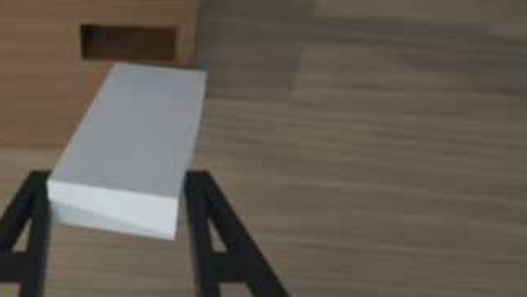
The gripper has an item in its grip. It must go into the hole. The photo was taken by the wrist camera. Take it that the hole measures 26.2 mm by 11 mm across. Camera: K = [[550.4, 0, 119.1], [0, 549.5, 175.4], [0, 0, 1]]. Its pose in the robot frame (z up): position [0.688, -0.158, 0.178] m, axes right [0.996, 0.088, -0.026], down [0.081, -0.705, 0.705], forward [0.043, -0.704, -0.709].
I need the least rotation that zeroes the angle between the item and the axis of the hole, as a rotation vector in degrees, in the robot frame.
[9, 12, 0]

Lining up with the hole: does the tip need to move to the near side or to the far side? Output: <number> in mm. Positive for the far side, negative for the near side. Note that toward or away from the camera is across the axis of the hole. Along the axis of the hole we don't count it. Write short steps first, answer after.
Tip at (159, 83), hole at (129, 43)
Gap along the axis ≈ 3.4 mm
Pushed straight in, it lands at (158, 76)
Its miss has a component of 34.0 px to the far side
Scale that way ≈ 3.09 px/mm
Offset = 34.0 / 3.09 = 11.0 mm
Final answer: -11.0

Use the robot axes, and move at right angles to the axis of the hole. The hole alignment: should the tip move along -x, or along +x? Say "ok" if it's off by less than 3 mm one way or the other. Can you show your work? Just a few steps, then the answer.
Move right ≈ -8.1 mm, along [0.99, 0.13, 0.00]
Move to the far side ≈ -11.0 mm, along [0.13, -0.99, 0.00]
x: -8.1 × 0.99 + -11.0 × 0.13 = -9.4 mm
Final answer: -x

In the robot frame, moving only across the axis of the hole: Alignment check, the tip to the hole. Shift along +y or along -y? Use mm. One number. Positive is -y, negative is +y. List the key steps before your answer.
Move right ≈ -8.1 mm, along [0.99, 0.13, 0.00]
Move to the far side ≈ -11.0 mm, along [0.13, -0.99, 0.00]
y: -8.1 × 0.13 + -11.0 × -0.99 = 9.8 mm
Final answer: -9.8

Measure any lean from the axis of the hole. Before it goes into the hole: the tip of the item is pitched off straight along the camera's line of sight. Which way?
Away from the lens

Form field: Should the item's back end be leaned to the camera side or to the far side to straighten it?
The back end should be leaned 11° to the far side.

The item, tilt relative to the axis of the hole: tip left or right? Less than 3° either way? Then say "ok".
right

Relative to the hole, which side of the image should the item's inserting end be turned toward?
Left
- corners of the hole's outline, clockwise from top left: (79, 24), (179, 25), (176, 61), (81, 60)
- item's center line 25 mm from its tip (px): (143, 126)
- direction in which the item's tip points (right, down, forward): [0.21, -0.55, 0.81]
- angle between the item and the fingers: 16°
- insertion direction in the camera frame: [0.03, -0.70, 0.71]
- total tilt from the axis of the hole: 15°
